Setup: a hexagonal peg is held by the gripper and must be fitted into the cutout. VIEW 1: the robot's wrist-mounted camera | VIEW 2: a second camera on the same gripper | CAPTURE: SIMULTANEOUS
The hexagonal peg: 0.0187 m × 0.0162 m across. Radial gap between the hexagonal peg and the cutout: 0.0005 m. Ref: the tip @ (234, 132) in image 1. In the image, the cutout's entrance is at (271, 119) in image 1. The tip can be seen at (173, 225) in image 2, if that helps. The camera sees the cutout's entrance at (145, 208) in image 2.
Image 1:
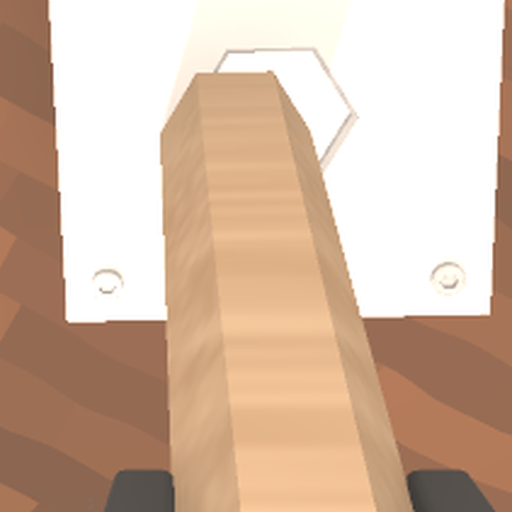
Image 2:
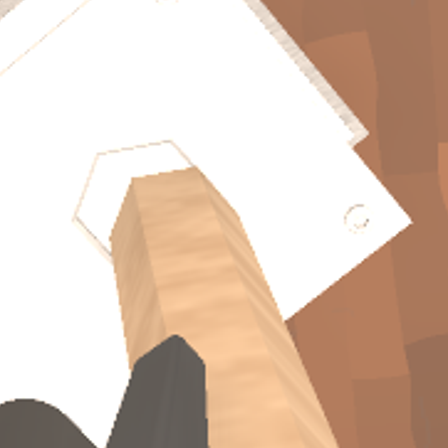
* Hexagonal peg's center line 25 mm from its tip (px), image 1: (248, 222)
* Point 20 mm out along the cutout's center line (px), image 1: (285, 184)
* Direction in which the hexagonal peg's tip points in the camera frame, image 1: [0.07, -0.35, 0.93]
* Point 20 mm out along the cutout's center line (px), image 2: (153, 255)
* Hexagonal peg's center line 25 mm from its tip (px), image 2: (190, 284)
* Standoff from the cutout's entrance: 0.4 mm
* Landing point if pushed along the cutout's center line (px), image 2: (173, 224)
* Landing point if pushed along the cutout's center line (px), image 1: (234, 131)

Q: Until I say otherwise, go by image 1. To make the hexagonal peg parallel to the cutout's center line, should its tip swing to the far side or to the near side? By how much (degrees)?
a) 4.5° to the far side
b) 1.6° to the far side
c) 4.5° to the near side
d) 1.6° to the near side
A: b

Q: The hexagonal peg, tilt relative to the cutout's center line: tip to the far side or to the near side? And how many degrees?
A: 1.6° to the near side

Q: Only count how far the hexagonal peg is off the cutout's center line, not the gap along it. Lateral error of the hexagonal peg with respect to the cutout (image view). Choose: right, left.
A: Left

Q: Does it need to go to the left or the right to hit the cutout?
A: right

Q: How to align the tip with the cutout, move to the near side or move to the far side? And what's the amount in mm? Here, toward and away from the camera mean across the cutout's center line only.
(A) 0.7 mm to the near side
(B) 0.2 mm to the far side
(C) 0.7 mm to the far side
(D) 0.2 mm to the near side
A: A

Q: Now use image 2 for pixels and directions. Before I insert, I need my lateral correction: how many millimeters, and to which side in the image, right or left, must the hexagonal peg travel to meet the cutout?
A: 3.4 mm, left

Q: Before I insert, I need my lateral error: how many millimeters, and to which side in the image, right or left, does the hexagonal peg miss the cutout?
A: 3.4 mm, right
